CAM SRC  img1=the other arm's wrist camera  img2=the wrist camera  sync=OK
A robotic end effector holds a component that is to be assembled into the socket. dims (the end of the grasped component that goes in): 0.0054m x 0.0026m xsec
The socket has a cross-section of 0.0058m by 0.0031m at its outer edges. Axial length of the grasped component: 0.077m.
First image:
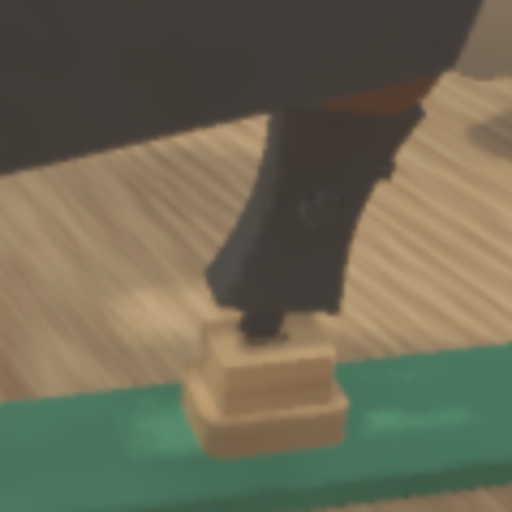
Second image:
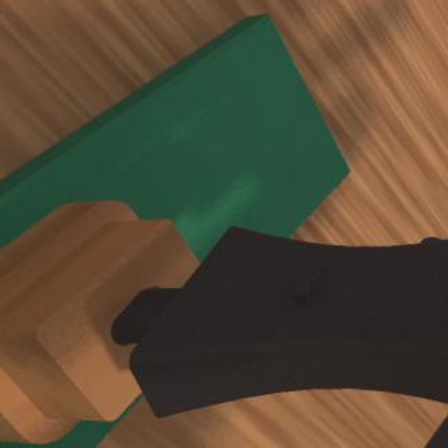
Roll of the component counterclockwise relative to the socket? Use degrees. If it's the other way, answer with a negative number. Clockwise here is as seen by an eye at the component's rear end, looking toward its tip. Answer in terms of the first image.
0
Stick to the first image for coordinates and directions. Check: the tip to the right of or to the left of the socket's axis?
Left
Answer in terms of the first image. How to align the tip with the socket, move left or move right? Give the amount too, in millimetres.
Right, 1 mm
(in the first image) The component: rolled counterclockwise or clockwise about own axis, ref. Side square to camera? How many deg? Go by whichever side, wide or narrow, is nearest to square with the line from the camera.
Unclear from this view: somewhere between 3° clockwise and 41° counterclockwise. I'd look again from closer, or from another side.
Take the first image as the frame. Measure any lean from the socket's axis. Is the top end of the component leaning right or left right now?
Right
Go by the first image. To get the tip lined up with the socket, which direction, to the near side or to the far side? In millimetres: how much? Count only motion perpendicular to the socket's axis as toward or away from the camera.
Near side, 1 mm
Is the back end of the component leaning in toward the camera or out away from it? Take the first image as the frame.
toward
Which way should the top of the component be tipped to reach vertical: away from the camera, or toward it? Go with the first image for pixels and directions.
away
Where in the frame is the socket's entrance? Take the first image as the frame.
(266, 337)
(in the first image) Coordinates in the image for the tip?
(258, 329)
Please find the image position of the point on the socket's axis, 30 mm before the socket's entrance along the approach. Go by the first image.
(283, 103)
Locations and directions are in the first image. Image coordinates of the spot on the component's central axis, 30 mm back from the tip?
(338, 119)
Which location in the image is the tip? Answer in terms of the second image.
(132, 315)
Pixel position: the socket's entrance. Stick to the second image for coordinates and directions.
(140, 315)
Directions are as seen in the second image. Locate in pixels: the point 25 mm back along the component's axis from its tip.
(414, 313)
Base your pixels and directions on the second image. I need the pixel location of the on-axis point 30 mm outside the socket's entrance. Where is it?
(427, 314)
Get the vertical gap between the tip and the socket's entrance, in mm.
1 mm
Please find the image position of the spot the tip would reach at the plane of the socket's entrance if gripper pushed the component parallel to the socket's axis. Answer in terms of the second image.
(126, 315)
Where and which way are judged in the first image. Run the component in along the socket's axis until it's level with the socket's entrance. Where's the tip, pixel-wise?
(257, 334)
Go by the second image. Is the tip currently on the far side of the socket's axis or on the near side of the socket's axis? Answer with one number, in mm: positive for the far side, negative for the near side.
-1
